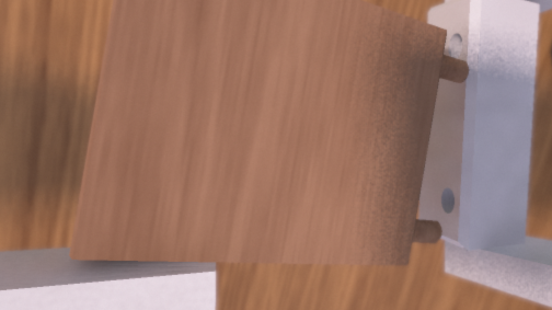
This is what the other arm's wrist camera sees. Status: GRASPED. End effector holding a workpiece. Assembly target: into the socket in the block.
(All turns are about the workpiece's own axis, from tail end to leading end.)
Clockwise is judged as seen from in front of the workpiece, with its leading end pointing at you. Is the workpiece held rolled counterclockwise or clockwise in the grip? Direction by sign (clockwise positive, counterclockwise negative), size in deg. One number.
0.1
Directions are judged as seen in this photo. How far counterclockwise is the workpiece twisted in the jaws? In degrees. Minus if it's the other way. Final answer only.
0.1
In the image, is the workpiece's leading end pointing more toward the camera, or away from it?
away
